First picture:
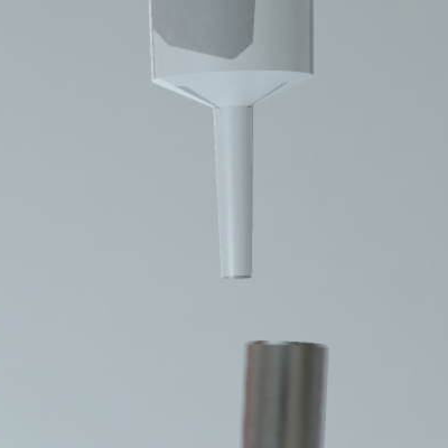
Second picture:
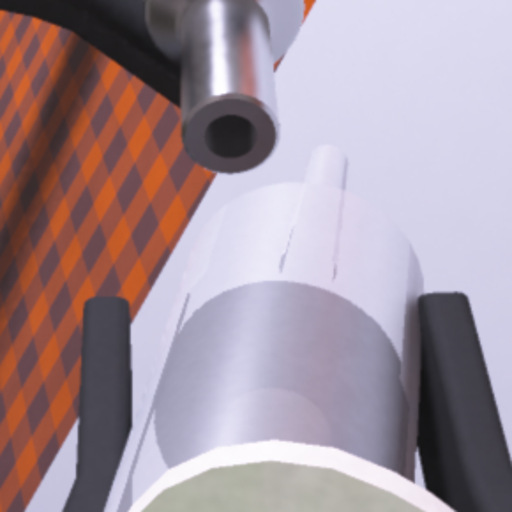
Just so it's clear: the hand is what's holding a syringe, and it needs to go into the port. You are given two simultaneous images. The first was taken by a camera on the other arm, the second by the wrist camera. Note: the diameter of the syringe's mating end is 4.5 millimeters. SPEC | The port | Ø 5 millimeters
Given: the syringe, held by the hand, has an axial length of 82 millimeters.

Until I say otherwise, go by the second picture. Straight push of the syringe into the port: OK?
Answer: Not yet. Tilt the syringe's rear end 9° to the right and 10° away from the viewer, pivoting on its tip. Shift the syringe 8.7 mm to the left and 1.5 mm away from the viewer. Then slide it straight in.
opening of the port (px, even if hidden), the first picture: [286, 343]
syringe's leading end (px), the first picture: [236, 277]
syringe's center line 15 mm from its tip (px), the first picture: [233, 145]
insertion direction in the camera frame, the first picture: [-0.05, 1.00, 0.01]
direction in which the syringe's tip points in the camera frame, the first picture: [0.03, 0.97, 0.23]
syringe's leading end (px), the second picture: [328, 163]
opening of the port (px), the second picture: [230, 136]
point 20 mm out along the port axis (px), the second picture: [238, 269]
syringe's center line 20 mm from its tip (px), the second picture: [306, 273]
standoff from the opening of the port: 7.9 mm
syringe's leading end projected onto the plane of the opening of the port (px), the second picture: [321, 114]
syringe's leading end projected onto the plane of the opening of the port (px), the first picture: [233, 344]
